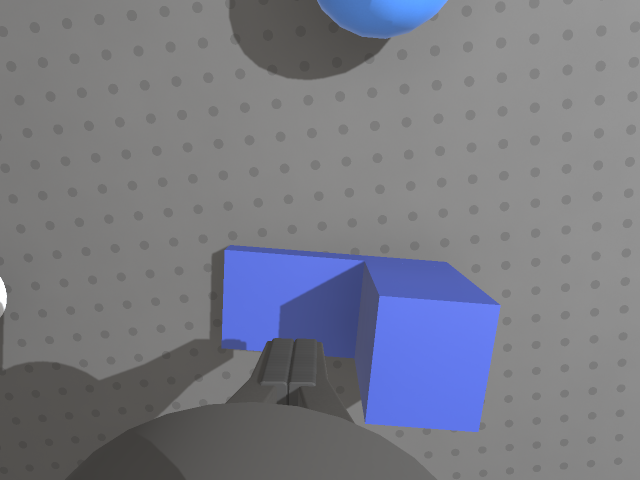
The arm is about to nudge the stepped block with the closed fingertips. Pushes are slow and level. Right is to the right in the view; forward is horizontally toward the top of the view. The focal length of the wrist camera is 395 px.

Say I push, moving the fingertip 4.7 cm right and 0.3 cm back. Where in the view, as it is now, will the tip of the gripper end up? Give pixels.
[401, 358]

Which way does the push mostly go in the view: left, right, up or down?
right

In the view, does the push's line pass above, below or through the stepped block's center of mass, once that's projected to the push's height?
Through it

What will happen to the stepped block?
It slides along with almost no turn.
